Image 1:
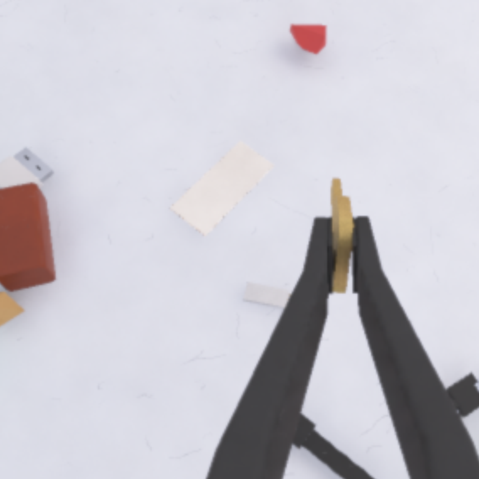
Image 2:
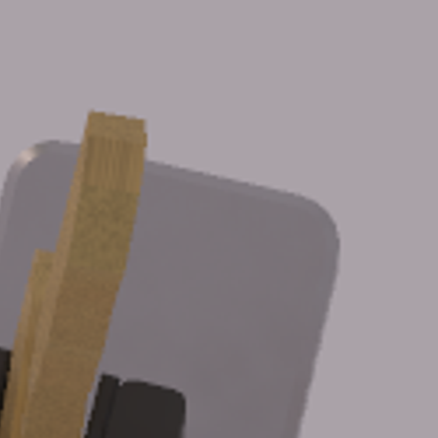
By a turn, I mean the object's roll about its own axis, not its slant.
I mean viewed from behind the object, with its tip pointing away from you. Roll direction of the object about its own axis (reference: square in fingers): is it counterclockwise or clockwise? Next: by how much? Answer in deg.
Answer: clockwise, 6 degrees
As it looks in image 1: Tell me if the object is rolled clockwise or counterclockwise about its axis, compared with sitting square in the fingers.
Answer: clockwise
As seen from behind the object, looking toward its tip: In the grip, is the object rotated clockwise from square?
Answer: yes
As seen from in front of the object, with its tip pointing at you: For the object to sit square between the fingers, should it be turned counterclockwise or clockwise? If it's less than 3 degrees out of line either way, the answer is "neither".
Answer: clockwise
